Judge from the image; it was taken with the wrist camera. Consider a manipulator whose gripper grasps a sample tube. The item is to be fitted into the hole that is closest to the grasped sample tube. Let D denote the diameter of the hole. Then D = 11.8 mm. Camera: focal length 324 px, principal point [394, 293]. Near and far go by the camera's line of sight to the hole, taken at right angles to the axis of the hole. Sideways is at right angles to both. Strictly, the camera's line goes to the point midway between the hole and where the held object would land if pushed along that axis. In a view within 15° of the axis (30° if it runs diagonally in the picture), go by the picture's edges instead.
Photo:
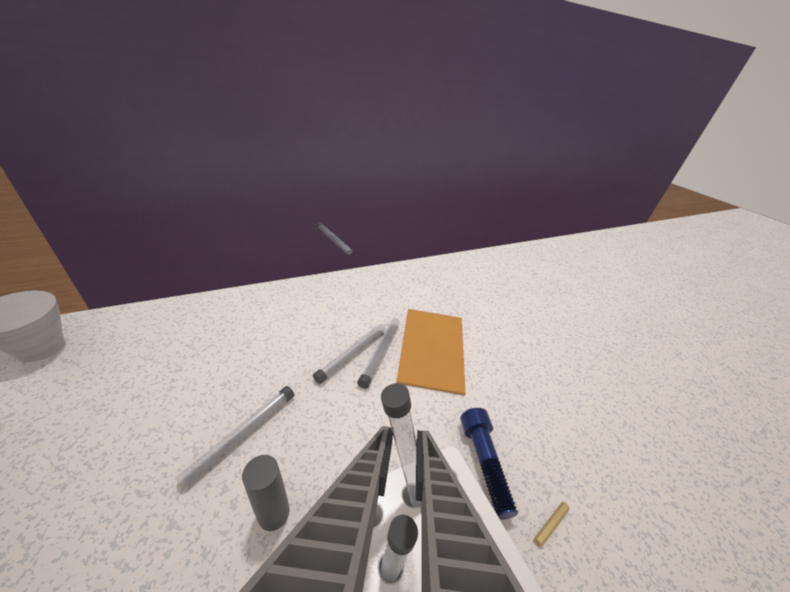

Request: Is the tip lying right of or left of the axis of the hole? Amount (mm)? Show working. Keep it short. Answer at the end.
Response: Tip at [419, 499], hole at [412, 495]
Gap along the axis ≈ 1.3 mm
Pushed straight in, it lands at [418, 500]
Its miss has a component of 7.9 px right
Scale that way ≈ 1.78 px/mm
Offset = 7.9 / 1.78 = 4.4 mm
Answer: Right, 4.4 mm
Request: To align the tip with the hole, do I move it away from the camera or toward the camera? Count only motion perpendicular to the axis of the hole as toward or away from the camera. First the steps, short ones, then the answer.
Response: Tip at [419, 499], hole at [412, 495]
Gap along the axis ≈ 1.3 mm
Pushed straight in, it lands at [418, 500]
Its miss has a component of 1.5 px toward the camera
Scale that way ≈ 1.8 px/mm
Offset = 1.5 / 1.8 = 0.8 mm
Answer: Away
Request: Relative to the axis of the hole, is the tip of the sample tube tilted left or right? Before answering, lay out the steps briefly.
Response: Tip at [419, 499]
50 mm back along its center line: [408, 454]
If it were straight, that would be at [434, 458]
The difference has a component of 25.9 px left
At about 2.1 px/mm, that's 25.9 / 2.1 = 12.3 mm
Its back end leans asin(12.3 / 50) = 14° that way, so its tip points right
Answer: Right
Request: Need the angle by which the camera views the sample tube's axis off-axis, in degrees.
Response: 23°
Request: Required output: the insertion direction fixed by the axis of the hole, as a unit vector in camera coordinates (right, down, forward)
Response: [-0.10, 0.79, 0.61]
